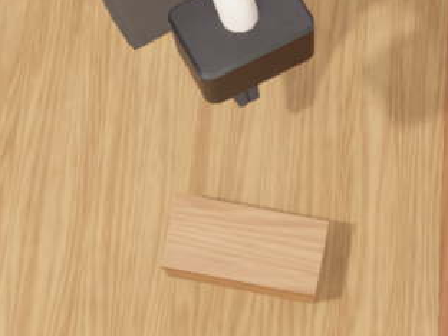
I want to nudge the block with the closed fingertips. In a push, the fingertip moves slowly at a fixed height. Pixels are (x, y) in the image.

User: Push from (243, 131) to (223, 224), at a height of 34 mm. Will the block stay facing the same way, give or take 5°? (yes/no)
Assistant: no
